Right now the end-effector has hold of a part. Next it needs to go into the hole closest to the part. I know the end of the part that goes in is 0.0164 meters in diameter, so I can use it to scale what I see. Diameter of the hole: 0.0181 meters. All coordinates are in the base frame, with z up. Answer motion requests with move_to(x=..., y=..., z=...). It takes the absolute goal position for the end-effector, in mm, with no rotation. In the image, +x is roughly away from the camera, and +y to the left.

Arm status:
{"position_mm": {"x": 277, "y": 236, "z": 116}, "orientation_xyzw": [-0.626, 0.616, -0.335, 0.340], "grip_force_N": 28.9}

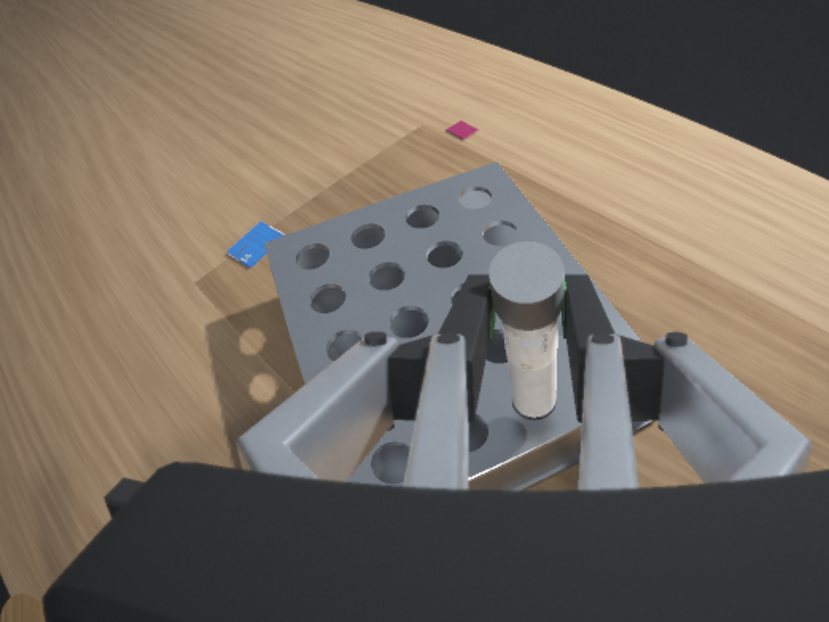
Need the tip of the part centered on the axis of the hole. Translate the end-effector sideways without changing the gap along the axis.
move_to(x=282, y=236, z=116)
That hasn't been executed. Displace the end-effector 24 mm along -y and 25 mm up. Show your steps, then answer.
Now at {"x": 277, "y": 236, "z": 116}
Move by {"x": 0, "y": -24, "z": 25}
x: 277 + 0 = 277
y: 236 - 24 = 212
z: 116 + 25 = 141
Final answer: move_to(x=277, y=212, z=141)
